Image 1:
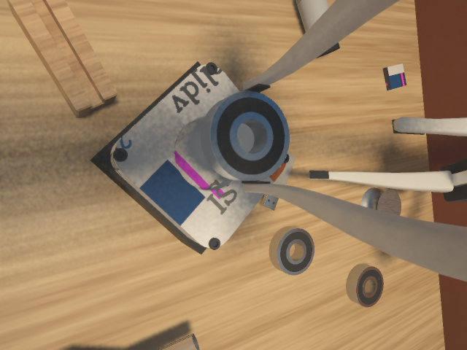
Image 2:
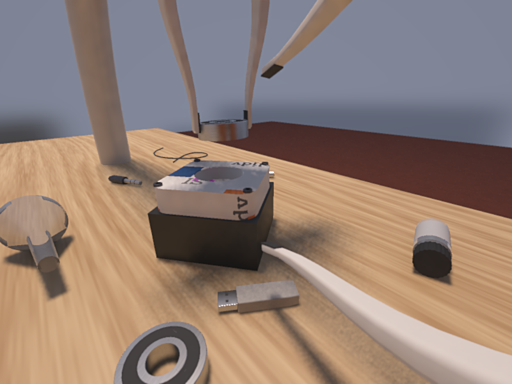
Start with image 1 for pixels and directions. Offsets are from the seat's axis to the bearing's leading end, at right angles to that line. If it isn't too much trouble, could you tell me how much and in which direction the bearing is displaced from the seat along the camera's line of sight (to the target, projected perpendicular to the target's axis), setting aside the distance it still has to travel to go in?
3.6 mm away from the camera

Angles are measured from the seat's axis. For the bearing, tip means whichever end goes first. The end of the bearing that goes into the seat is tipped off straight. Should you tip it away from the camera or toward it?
toward

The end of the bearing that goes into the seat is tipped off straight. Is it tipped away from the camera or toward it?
away

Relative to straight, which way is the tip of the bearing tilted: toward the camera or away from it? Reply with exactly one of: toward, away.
away

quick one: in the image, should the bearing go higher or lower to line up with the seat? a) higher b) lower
b

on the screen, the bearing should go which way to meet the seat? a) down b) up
a

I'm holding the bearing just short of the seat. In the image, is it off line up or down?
up
